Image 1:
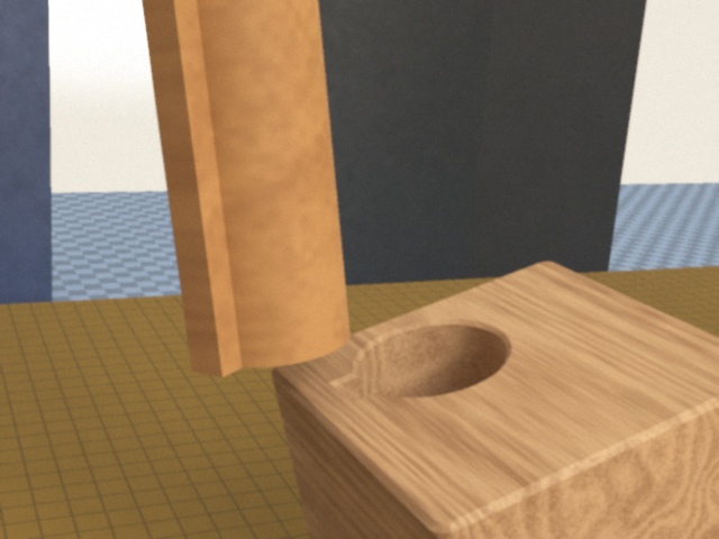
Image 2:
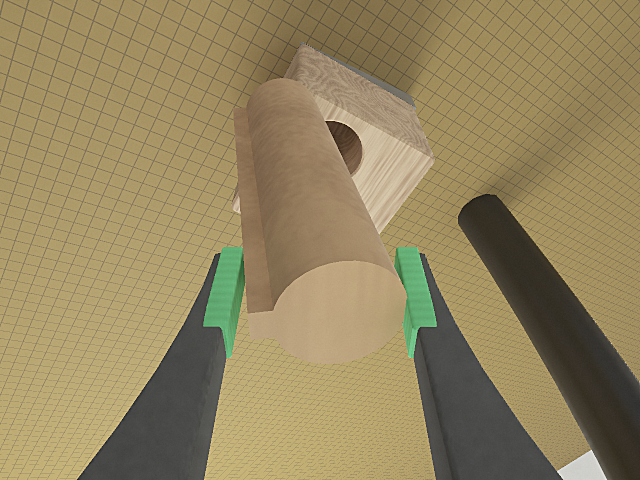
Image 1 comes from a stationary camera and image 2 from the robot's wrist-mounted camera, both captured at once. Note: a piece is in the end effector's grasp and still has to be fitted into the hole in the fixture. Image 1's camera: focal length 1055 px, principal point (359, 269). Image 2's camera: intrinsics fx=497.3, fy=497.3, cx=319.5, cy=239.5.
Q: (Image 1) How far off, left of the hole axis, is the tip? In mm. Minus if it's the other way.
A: 33
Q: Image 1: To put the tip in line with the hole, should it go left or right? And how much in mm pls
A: Right, 33 mm
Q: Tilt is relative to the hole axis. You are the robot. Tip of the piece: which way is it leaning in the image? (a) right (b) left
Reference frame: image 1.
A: b
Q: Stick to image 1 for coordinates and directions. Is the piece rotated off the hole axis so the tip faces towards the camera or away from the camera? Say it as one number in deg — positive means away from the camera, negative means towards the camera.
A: -8
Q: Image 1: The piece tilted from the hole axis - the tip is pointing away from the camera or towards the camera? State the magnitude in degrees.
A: Towards, 8°
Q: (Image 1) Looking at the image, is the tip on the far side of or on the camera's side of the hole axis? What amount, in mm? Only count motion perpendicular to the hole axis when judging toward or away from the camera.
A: Camera's side, 1 mm
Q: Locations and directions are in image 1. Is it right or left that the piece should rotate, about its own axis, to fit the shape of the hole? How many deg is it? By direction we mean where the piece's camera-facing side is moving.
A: Left, 29°
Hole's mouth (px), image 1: (431, 355)
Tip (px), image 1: (275, 341)
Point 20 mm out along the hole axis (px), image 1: (417, 274)
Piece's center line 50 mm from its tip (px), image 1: (248, 112)
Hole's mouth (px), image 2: (329, 153)
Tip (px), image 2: (281, 114)
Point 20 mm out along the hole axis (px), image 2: (329, 172)
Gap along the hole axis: 11 mm
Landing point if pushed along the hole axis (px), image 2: (283, 105)
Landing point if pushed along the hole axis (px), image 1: (285, 386)
